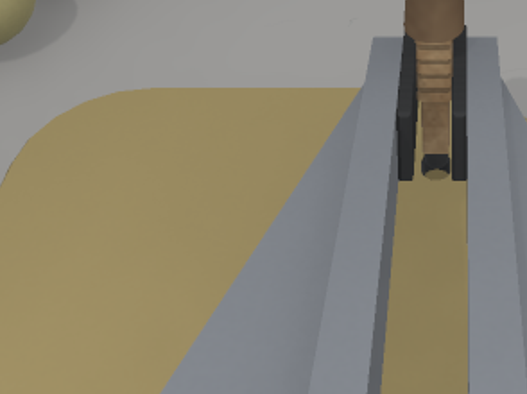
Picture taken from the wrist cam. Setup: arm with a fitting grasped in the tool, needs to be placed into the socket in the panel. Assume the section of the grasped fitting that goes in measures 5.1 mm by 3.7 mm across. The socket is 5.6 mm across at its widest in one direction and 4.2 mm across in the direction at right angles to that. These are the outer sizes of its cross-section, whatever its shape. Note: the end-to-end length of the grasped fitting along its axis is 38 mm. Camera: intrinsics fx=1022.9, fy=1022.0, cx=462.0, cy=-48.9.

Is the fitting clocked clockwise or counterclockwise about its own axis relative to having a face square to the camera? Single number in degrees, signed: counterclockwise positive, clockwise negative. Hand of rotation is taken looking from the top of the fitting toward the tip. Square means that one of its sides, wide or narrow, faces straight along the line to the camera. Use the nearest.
-2
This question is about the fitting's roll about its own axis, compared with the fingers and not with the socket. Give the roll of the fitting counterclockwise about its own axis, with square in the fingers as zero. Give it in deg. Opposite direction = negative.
0
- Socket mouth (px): [436, 165]
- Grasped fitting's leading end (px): [436, 156]
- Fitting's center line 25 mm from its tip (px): [434, 25]
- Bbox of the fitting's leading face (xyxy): [424, 144, 449, 168]
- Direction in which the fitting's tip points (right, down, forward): [0.00, 0.83, 0.56]
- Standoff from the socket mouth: 2.1 mm
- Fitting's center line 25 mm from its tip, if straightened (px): [434, 25]
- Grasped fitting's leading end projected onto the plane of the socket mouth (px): [437, 166]
